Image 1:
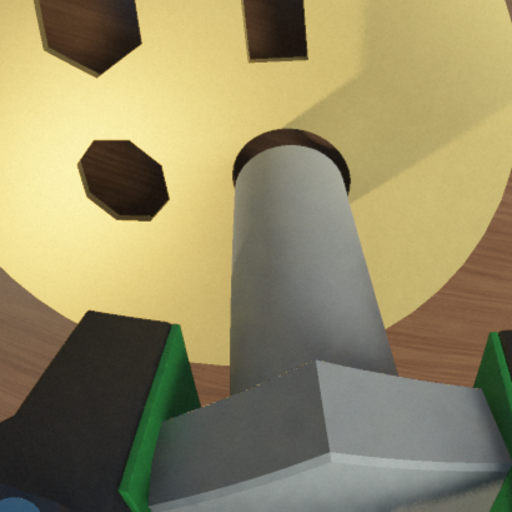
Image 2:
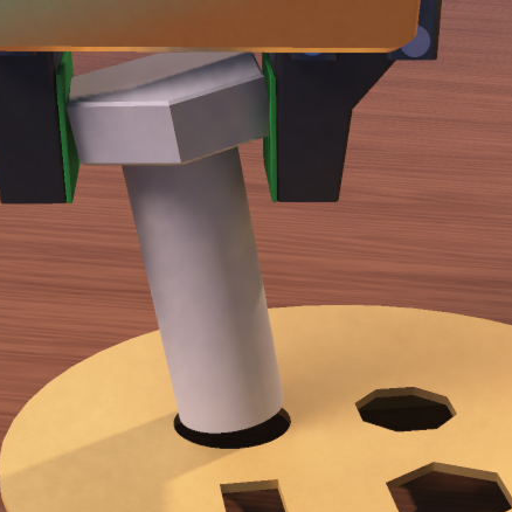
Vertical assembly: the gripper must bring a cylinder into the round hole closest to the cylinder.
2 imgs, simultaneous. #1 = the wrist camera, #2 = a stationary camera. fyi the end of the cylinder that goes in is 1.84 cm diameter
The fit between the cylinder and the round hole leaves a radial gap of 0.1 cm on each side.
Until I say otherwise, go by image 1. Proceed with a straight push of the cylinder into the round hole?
No. Swing the cylinder's tail end 9° left, pivoting on its leading end. Shift the cylinder 0.8 mm toward the camera. Then push it straight in.
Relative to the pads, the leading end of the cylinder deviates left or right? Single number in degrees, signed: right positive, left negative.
-9
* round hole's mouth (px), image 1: (290, 181)
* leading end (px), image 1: (289, 193)
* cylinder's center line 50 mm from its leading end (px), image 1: (326, 466)
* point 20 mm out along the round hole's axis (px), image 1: (278, 257)
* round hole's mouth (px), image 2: (232, 421)
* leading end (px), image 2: (231, 407)
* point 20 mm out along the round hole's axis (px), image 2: (229, 316)
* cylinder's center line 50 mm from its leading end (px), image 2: (174, 126)
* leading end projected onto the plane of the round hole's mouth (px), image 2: (232, 419)
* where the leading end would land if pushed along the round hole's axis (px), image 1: (291, 185)
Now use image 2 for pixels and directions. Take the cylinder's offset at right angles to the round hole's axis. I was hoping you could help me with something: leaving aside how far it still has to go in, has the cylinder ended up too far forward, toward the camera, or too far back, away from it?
back
